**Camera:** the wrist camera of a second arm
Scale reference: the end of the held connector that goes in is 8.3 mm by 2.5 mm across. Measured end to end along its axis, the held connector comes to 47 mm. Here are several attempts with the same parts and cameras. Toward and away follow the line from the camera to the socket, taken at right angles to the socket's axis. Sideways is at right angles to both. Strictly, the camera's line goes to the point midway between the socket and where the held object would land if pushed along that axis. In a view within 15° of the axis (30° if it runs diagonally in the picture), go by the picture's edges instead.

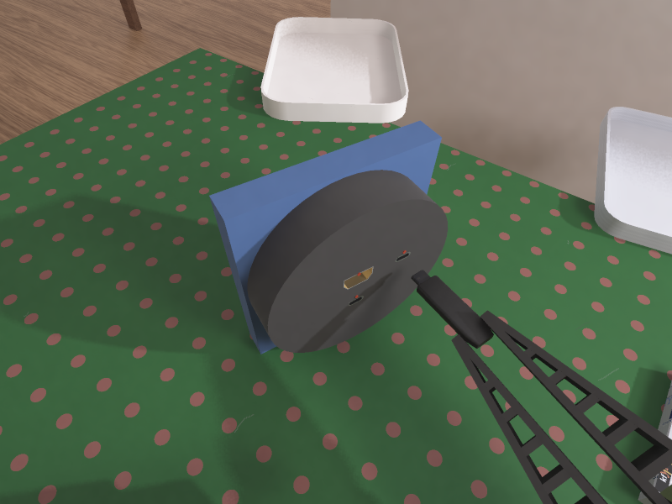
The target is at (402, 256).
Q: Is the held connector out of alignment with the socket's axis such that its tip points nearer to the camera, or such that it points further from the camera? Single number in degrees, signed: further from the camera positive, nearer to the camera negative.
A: 1
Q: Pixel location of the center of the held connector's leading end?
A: (416, 273)
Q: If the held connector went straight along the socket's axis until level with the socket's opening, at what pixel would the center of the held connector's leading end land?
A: (404, 259)

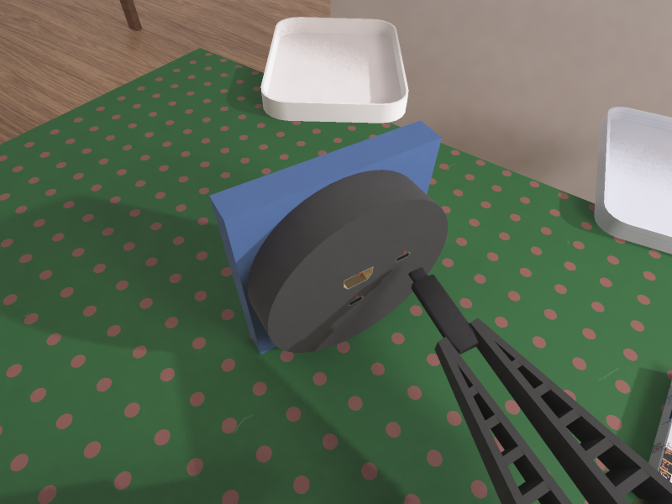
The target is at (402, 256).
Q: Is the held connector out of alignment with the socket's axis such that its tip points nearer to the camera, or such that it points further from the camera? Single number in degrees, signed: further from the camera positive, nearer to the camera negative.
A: 5
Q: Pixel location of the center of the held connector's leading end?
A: (415, 270)
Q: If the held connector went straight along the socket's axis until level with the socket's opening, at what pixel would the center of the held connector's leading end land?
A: (403, 257)

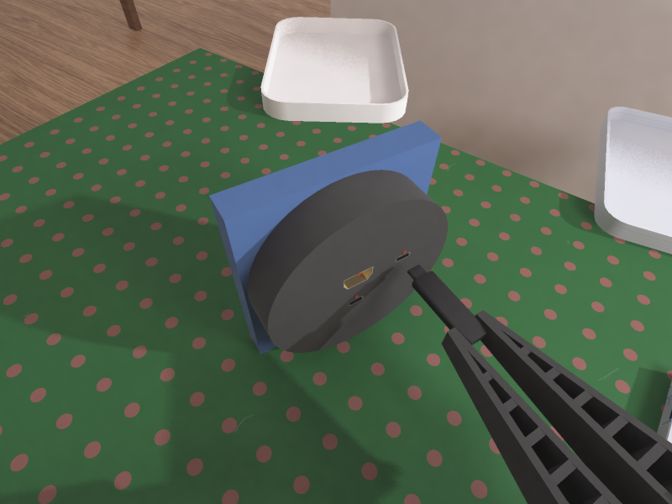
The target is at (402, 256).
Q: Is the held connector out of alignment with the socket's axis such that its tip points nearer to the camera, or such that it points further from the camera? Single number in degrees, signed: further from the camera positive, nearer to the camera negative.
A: 0
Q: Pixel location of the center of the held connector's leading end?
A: (413, 268)
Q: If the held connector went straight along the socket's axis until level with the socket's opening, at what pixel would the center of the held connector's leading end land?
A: (402, 256)

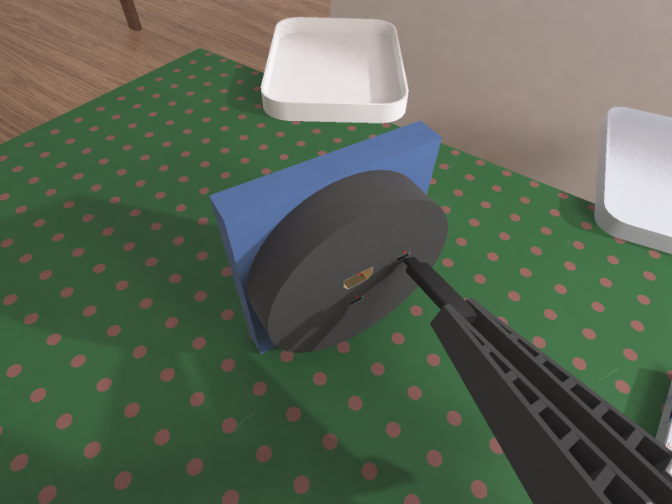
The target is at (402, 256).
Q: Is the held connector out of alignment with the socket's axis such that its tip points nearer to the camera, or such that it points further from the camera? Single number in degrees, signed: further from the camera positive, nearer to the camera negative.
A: 13
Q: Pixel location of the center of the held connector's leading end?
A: (408, 259)
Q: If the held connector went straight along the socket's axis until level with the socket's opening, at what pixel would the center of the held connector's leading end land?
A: (405, 255)

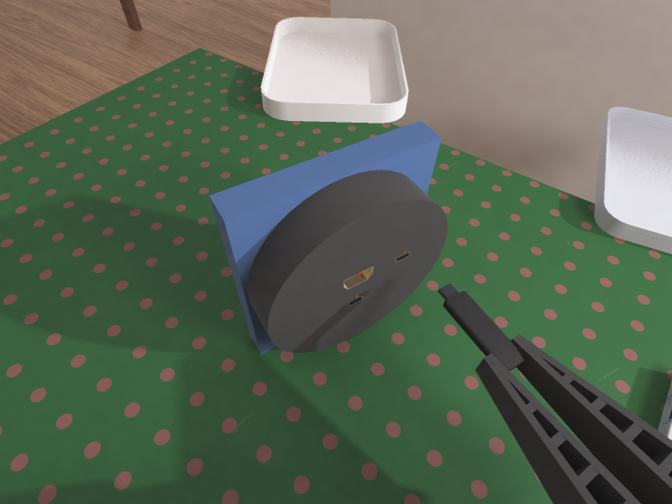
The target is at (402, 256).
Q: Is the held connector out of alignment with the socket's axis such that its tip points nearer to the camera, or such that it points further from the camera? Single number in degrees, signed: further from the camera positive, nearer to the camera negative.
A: 1
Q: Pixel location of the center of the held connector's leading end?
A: (444, 287)
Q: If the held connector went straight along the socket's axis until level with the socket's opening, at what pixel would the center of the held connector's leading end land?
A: (410, 251)

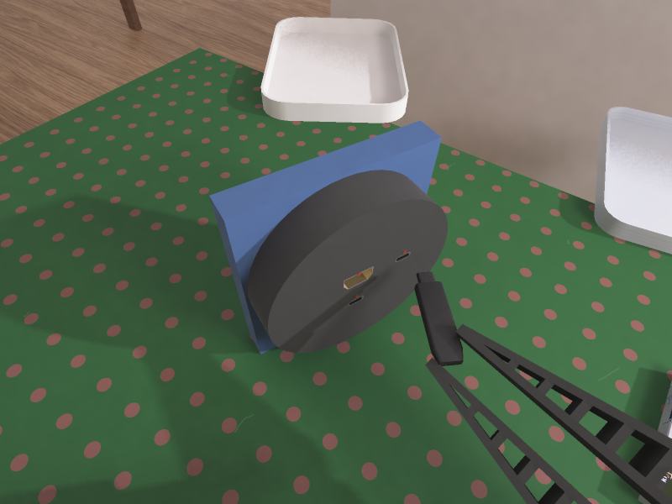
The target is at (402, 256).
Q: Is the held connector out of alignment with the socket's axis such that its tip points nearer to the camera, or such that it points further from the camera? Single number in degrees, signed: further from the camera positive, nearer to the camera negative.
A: 14
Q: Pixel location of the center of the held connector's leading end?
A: (424, 273)
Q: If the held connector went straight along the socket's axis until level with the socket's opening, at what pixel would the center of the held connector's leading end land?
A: (403, 250)

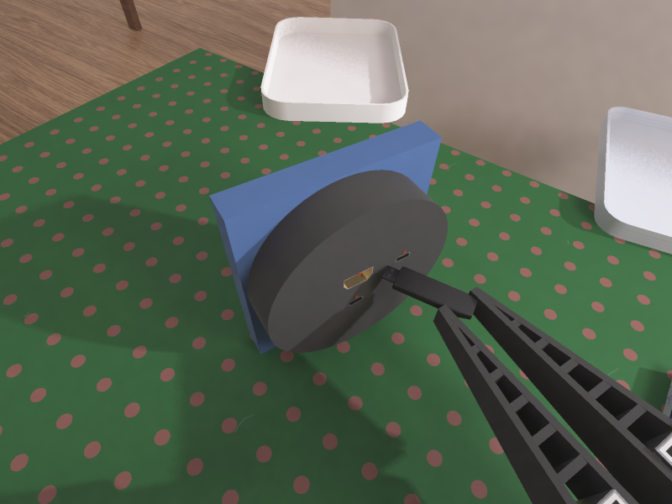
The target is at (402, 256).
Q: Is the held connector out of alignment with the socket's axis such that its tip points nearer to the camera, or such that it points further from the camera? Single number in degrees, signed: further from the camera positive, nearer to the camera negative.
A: -18
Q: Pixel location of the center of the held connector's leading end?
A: (384, 271)
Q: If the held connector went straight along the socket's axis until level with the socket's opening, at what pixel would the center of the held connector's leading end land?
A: (382, 268)

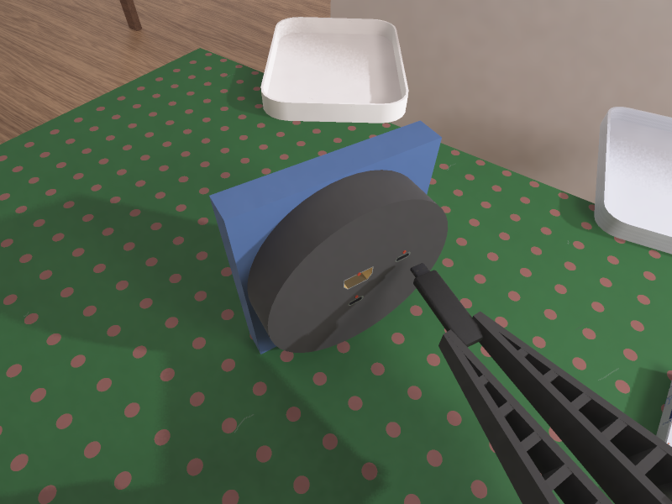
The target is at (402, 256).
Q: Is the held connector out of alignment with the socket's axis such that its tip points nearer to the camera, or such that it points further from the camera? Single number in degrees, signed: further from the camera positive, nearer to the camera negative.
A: 3
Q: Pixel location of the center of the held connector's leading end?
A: (416, 266)
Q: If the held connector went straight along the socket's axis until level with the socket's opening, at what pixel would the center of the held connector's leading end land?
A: (405, 254)
